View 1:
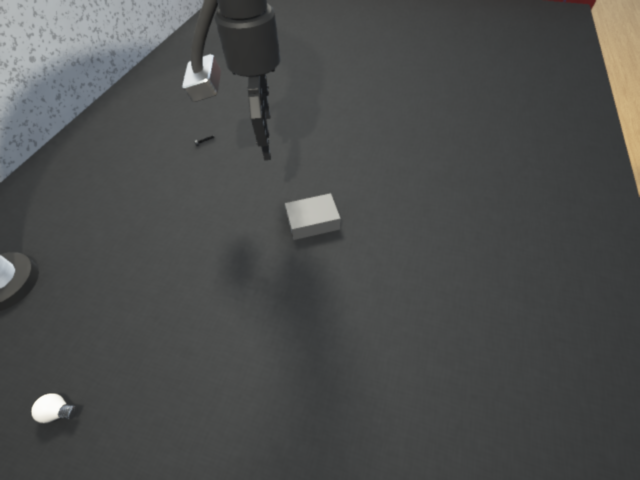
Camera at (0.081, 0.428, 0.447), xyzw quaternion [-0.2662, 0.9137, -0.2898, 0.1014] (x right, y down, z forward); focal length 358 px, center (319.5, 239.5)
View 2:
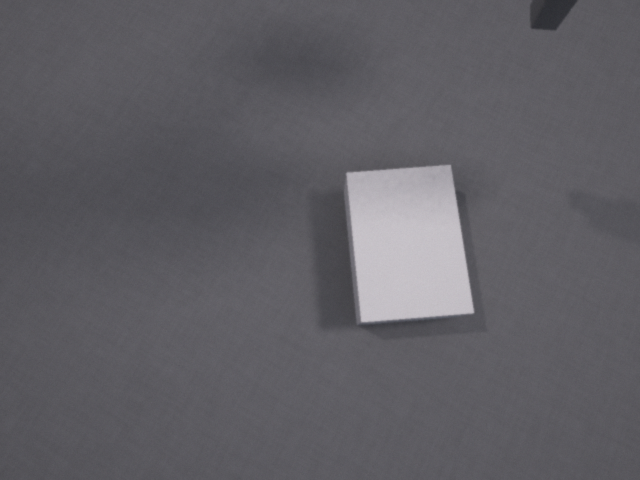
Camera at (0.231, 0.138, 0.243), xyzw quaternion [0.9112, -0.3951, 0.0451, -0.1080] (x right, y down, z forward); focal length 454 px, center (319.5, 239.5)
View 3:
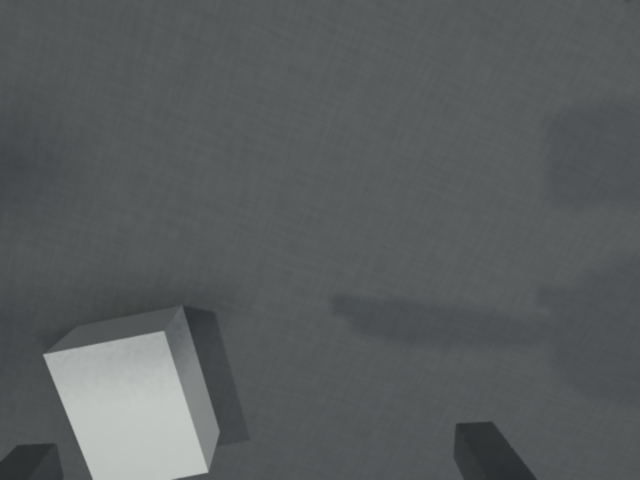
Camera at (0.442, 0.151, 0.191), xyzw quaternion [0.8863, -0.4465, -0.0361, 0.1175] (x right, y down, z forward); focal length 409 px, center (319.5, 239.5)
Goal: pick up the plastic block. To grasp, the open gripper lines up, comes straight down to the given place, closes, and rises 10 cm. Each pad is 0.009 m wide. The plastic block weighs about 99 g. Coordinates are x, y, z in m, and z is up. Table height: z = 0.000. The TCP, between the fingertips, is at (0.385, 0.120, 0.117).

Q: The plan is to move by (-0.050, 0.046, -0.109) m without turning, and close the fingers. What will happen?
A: A finger catches its edge, and pushes it aside.
